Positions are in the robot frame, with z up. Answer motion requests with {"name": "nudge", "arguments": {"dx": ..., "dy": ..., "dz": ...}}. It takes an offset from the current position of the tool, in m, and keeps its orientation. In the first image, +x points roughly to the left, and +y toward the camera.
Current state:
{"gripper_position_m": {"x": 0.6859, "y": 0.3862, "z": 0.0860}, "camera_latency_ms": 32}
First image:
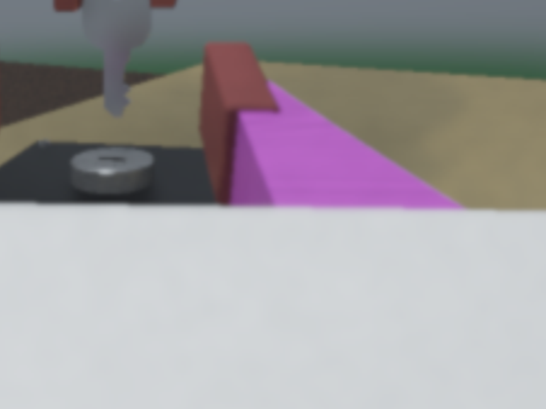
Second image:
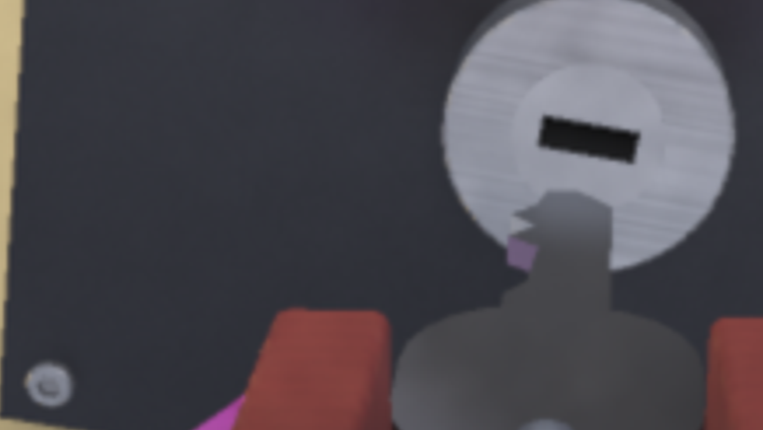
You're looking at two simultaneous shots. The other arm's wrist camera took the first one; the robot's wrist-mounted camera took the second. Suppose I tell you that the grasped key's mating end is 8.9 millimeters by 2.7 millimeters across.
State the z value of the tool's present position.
0.0860 m
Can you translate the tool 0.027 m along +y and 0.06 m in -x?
{"name": "nudge", "arguments": {"dx": -0.0600, "dy": 0.0270, "dz": 0.0000}}
